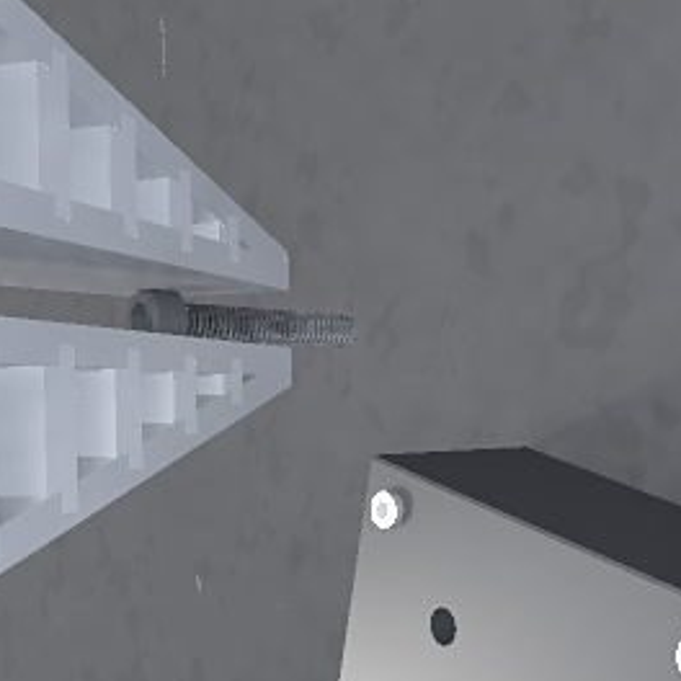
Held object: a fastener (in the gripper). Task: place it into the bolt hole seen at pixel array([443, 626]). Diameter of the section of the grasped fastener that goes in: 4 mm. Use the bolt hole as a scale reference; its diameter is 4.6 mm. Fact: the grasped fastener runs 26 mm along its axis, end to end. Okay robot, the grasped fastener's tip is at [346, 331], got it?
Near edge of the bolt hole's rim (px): [456, 627]
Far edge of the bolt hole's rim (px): [430, 626]
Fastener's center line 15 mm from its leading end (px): [236, 324]
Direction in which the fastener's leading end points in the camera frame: [0.65, 0.00, 0.76]
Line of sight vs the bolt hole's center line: 50°
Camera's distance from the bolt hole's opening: 15.5 cm
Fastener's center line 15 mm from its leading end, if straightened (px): [234, 327]
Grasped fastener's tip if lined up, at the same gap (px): [387, 637]
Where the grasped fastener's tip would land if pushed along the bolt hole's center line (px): [402, 333]
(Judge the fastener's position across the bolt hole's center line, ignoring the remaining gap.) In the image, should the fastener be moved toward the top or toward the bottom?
Bottom
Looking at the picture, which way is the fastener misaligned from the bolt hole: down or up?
Up
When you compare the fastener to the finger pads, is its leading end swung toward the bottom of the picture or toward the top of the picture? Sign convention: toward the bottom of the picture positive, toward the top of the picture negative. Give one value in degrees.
1
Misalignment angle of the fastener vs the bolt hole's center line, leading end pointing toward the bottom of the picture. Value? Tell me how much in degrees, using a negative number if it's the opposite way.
1
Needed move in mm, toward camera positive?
3.8 mm
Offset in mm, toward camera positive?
-3.8 mm
